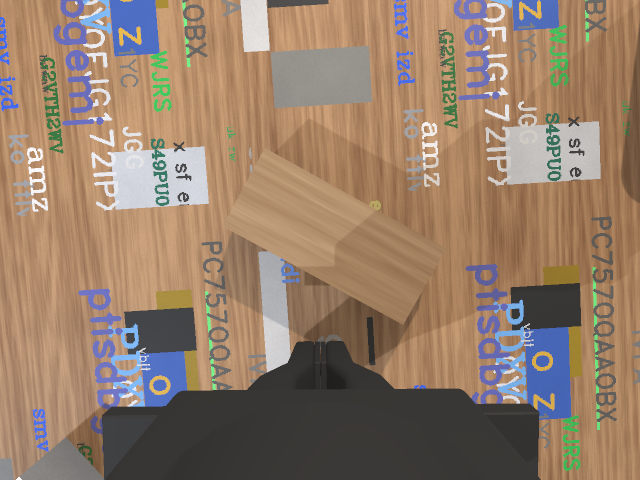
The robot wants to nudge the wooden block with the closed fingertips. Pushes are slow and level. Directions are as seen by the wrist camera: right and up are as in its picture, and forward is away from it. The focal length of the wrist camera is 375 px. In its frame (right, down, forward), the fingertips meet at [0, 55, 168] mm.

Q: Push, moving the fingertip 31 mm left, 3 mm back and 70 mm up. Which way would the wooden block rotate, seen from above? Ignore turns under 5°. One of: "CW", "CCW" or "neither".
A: CW
